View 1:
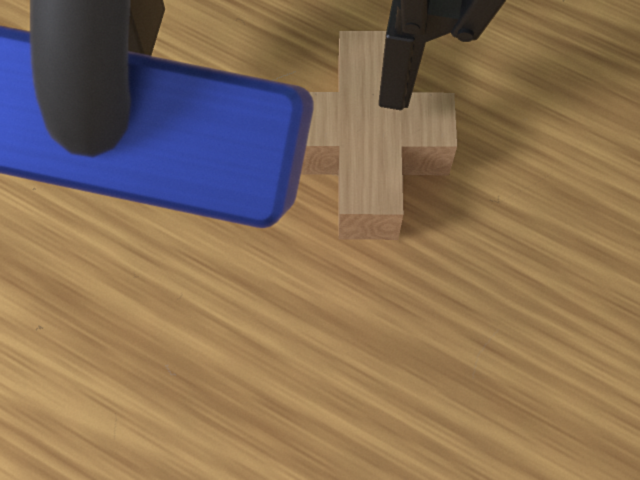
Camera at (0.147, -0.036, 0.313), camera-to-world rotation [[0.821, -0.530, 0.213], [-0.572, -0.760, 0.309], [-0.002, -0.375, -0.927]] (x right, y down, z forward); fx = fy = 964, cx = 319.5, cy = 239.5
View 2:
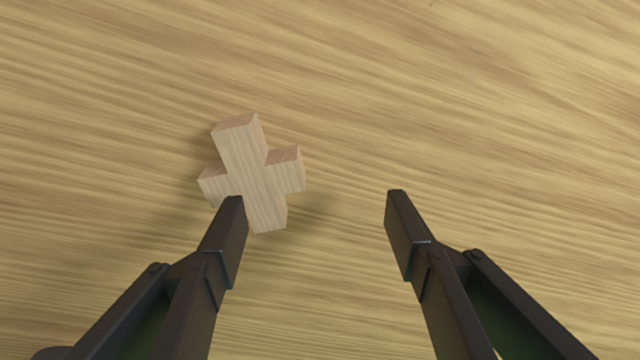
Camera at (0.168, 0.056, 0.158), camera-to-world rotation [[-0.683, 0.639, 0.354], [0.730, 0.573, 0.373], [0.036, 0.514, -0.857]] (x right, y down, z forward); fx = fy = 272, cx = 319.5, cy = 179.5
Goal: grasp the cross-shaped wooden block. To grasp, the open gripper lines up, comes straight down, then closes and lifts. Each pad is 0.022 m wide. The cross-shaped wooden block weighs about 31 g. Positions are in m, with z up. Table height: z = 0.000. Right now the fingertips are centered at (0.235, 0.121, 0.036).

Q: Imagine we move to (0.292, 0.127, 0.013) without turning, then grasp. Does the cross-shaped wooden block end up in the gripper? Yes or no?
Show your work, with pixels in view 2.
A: Open fingertips: (212, 245) and (321, 240)
Their height above the table: 0.013 m
Way in: clear.
Between the pads: nothing. They close 0.007 m to the side of it.
Answer: No
